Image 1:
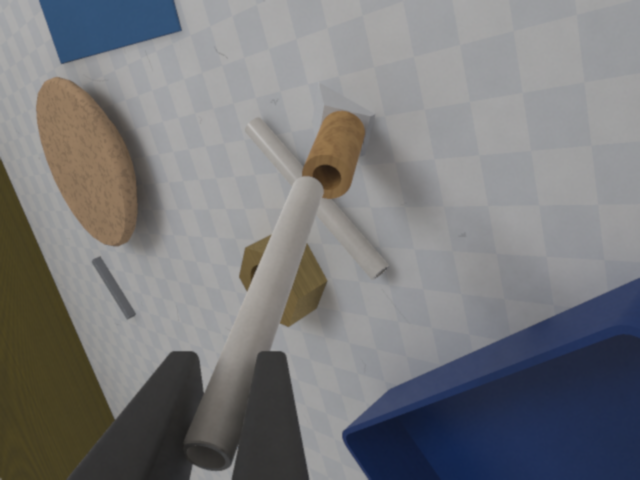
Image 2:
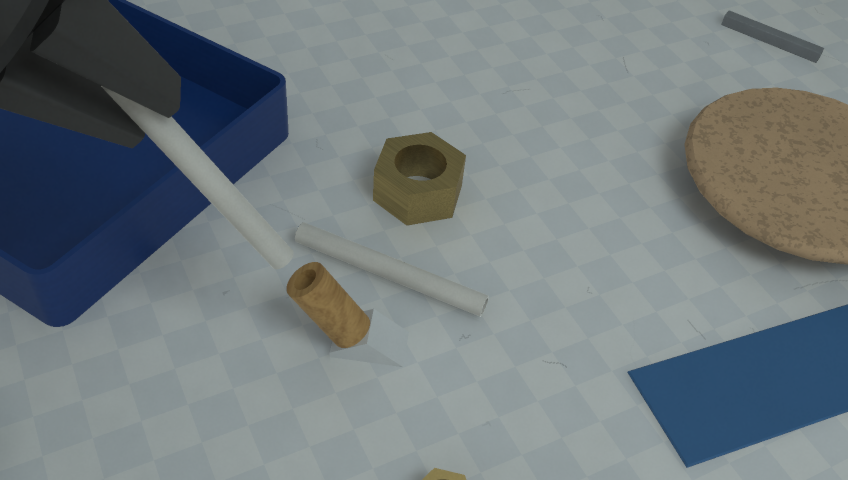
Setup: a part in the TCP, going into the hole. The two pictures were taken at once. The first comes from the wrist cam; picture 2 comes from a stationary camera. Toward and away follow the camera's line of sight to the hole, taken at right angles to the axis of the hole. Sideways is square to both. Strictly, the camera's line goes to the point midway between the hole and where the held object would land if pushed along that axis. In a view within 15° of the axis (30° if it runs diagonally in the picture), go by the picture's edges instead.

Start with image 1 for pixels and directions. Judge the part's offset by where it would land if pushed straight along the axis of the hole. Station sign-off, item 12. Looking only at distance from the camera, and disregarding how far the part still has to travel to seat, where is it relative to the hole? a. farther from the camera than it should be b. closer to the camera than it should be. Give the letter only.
b
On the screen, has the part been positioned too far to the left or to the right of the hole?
It has been positioned too far to the left.
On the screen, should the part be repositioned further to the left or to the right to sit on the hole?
It should be repositioned further to the right.
